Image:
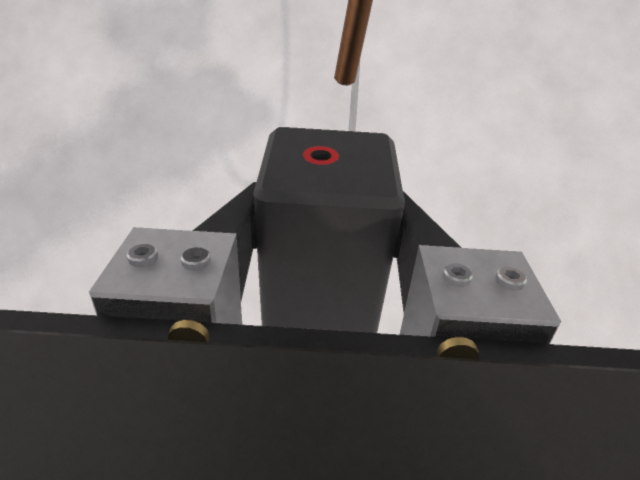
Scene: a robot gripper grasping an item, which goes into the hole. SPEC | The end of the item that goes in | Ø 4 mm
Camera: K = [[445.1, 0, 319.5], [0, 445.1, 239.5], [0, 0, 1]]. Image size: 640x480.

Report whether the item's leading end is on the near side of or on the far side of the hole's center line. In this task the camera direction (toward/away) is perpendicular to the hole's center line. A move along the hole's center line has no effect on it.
Near side
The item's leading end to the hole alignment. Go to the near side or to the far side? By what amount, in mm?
Far side, 1.8 mm
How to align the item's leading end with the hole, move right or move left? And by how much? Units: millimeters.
Left, 3.5 mm
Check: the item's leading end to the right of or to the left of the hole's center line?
Right
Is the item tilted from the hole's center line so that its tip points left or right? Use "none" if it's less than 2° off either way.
Left
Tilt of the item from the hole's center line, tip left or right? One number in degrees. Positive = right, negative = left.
-6.3
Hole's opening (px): (320,155)
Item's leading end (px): (344,82)
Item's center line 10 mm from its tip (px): (355,26)
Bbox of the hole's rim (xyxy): [310, 149, 331, 160]
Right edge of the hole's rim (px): (331,156)
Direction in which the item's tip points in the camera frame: [-0.15, 0.70, 0.70]
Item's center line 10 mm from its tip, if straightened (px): (348,24)
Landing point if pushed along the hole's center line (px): (337,160)
